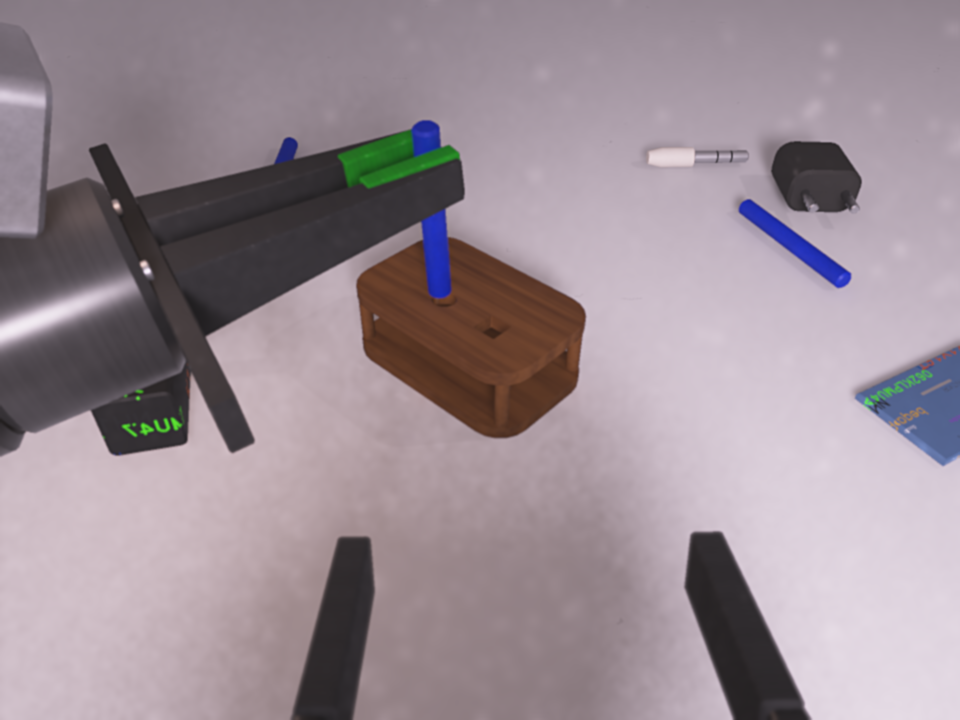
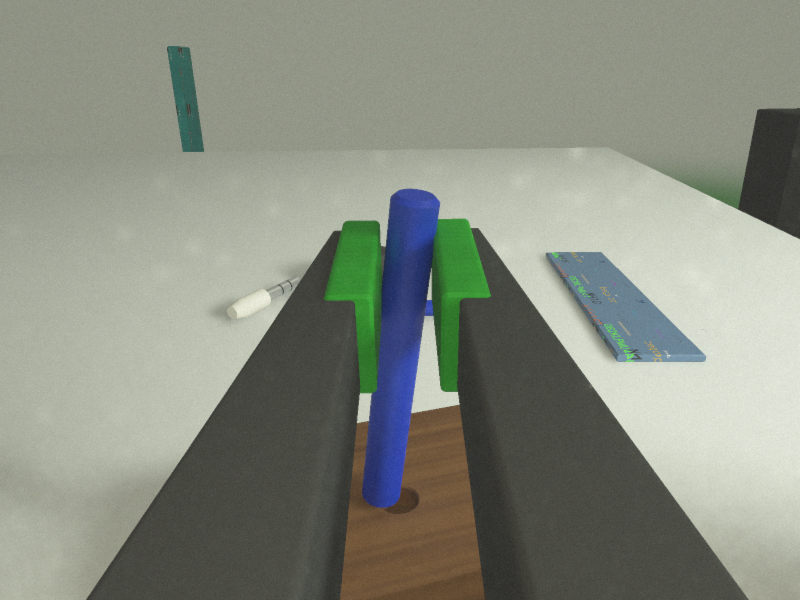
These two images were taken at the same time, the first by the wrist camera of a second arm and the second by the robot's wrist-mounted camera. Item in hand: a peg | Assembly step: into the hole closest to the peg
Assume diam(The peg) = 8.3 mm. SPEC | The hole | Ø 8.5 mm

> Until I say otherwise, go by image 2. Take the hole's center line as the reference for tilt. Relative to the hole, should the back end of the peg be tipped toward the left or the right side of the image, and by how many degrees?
Toward the left side, 7 degrees

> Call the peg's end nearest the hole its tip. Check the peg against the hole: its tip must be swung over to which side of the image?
Right

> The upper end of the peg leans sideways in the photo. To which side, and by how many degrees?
Right, 7°

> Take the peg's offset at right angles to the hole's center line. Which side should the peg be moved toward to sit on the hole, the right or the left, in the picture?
right

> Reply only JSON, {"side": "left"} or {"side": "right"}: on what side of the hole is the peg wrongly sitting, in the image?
{"side": "left"}

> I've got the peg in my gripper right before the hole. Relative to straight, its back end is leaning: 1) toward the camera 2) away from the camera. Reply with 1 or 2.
1

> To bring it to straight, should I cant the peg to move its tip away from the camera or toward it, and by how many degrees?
Tip toward the camera, 7°

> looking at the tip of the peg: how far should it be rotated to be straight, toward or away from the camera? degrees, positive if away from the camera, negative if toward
-7°
